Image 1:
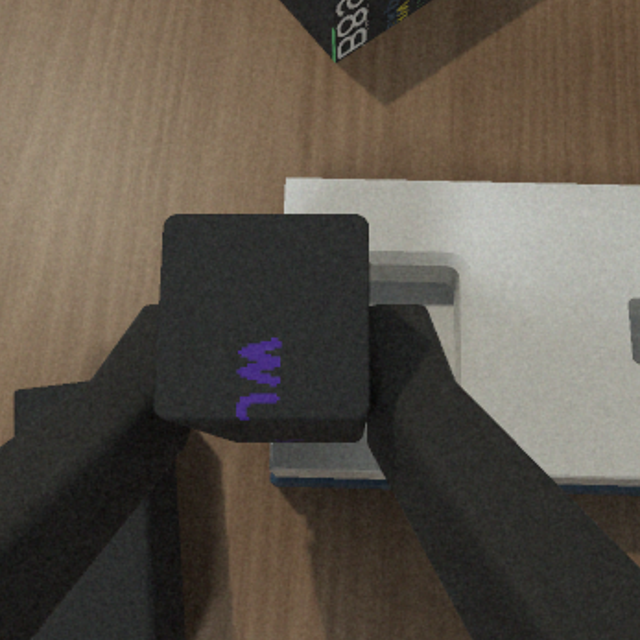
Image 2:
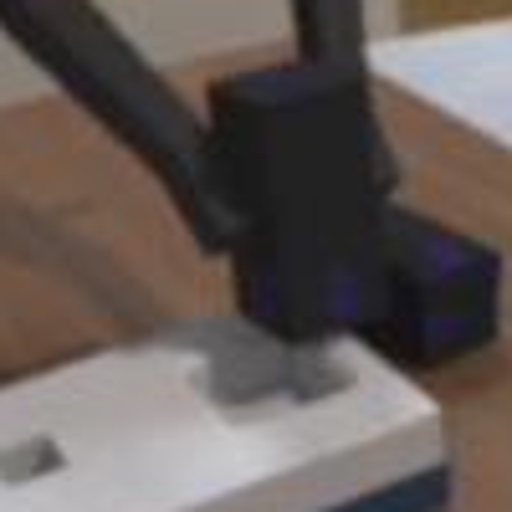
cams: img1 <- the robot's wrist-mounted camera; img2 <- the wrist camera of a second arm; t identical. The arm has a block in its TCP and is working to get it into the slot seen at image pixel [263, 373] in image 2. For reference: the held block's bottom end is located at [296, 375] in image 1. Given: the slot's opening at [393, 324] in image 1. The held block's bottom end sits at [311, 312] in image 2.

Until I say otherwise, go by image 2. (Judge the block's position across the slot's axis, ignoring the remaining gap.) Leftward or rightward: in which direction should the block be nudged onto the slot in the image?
Leftward
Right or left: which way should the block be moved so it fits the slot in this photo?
left
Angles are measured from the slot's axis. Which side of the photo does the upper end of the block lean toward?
The left.
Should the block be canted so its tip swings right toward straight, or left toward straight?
Left
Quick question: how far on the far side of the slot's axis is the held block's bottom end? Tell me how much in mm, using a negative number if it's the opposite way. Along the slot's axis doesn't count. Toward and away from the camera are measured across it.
17.3
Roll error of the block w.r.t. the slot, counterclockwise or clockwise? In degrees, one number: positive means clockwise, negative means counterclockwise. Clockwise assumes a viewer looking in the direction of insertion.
-1
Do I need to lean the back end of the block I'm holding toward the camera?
Yes.
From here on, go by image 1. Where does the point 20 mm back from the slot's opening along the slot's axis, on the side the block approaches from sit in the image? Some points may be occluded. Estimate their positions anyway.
[399, 288]
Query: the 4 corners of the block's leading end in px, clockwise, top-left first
[231, 310], [363, 310], [363, 442], [227, 442]
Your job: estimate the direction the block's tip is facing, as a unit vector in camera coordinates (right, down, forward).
[0.00, 0.20, 0.98]
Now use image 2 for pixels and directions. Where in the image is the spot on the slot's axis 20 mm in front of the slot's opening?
[255, 284]
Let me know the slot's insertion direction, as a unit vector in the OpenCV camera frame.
[0.04, 0.77, 0.64]
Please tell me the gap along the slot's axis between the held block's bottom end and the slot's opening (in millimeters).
3.1
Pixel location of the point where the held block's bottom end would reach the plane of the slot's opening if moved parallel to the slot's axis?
[312, 325]
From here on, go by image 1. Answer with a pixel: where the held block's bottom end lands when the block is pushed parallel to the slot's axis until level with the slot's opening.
[297, 378]
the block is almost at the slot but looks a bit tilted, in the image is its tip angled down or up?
its tip is angled up.
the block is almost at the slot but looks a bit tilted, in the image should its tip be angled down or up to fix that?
its tip should be angled down.
